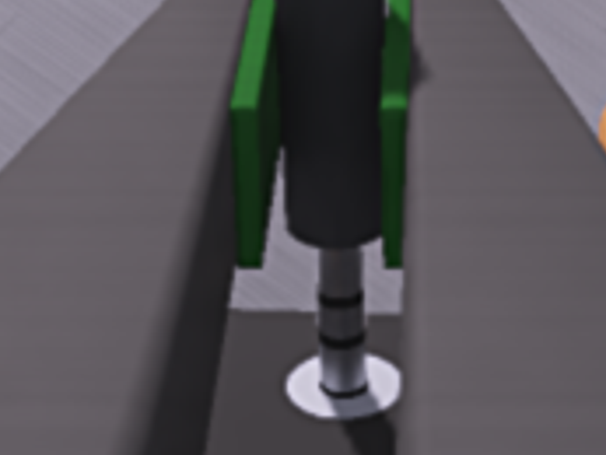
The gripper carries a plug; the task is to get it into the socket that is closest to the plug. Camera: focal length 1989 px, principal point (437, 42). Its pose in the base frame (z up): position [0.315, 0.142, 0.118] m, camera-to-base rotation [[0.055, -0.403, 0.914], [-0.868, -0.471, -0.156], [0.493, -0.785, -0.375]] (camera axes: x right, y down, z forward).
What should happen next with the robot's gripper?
It's lined up and straight, so push it straight in.
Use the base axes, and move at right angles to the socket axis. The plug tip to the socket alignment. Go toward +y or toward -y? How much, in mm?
0.0 mm
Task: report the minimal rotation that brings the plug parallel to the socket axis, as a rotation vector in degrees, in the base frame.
[0, 2, -1]
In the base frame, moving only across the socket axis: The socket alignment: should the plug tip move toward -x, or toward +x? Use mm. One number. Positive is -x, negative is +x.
-0.1
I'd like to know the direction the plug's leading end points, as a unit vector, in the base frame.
[0.03, -0.50, -0.87]
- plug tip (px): (343, 383)
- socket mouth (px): (344, 385)
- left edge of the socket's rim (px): (318, 385)
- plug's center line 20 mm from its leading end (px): (335, 148)
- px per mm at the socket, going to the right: 13.4
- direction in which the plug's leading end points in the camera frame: [0.01, 0.90, 0.43]
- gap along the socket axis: 0.2 mm
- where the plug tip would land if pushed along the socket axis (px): (343, 385)
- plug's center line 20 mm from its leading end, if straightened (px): (338, 144)
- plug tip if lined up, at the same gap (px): (344, 382)
